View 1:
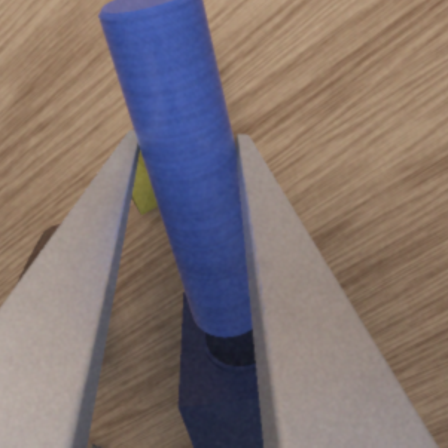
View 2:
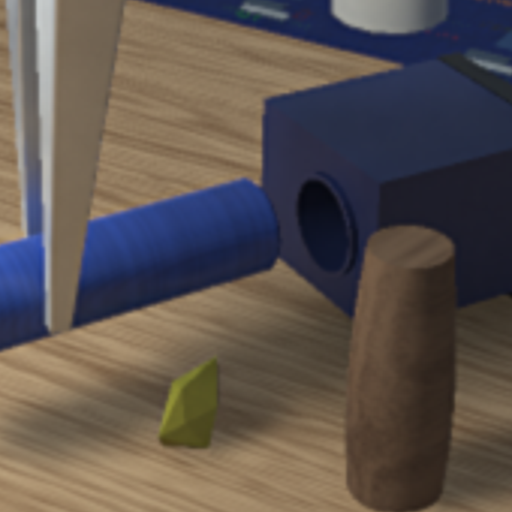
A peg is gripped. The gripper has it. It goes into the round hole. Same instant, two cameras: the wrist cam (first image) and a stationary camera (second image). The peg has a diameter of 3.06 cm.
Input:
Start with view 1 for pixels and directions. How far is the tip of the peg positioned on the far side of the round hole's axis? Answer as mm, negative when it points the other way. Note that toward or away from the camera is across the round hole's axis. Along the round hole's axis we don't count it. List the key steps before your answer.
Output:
View 1: tip at (230, 305), round hole at (241, 331)
View 2: tip at (258, 223), round hole at (322, 225)
Let g be the gap along the axis, d the offset away from view 1's camera, and s the offset to the right in view 1
s ≈ -1.6 mm
In view 1 it looks 9.8 mm out along the axis: 0.62 g + 0.78 d = 9.8
In view 2 it looks -5.9 mm across the axis (down is positive): 0.92 d - 0.4 s = -5.9
Solving: g = 24.7 mm, d = -7.1 mm
Answer: -7.1
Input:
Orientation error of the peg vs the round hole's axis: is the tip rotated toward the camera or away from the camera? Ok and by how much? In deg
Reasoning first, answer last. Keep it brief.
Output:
Tip at (230, 305)
50 mm back along its center line: (203, 203)
If it were straight, that would be at (203, 205)
The difference has a component of 2.1 px away from the camera
At about 1.79 px/mm, that's 2.1 / 1.79 = 1.2 mm
Its rear end leans asin(1.2 / 50) = 1° that way, so its tip points toward the camera
Answer: Toward, 1 degree
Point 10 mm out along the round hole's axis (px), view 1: (237, 315)
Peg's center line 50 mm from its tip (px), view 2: (116, 264)
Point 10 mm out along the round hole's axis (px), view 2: (296, 232)
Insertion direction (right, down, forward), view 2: [0.84, -0.22, 0.49]
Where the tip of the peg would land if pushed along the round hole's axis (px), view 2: (323, 206)
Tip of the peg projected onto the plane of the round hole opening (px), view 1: (241, 347)
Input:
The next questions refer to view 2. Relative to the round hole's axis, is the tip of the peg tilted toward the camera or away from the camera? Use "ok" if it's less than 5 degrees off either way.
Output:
ok
